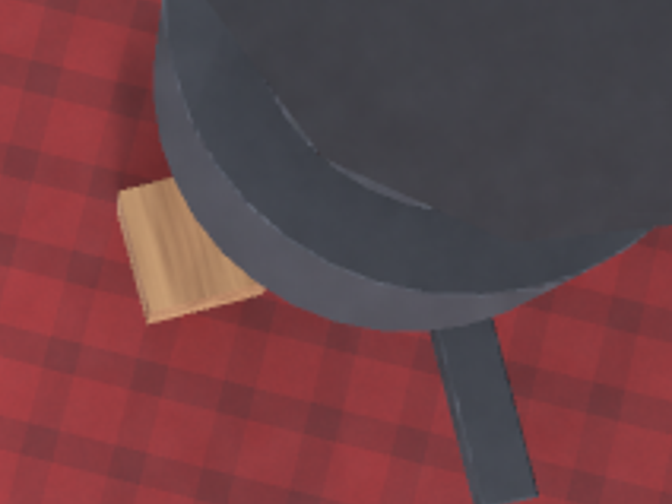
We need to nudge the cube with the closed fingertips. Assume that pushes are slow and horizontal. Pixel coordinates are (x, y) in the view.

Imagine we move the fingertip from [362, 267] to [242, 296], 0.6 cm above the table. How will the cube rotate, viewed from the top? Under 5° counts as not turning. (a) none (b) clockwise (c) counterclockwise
b

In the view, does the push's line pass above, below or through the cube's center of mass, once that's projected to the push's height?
Below it

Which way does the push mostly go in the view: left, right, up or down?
left
